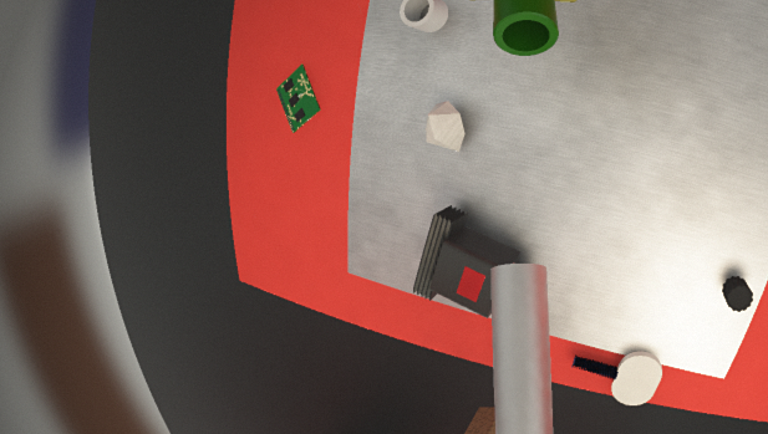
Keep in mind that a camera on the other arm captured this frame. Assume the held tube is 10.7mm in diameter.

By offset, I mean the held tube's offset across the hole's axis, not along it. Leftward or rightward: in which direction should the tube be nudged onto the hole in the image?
Rightward
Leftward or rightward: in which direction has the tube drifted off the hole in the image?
Leftward
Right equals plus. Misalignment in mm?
-3.6 mm
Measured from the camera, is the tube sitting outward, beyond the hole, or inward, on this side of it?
Outward
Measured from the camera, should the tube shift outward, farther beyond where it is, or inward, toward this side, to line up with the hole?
Inward
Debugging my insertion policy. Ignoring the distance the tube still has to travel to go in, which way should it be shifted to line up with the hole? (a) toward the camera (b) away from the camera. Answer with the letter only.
a
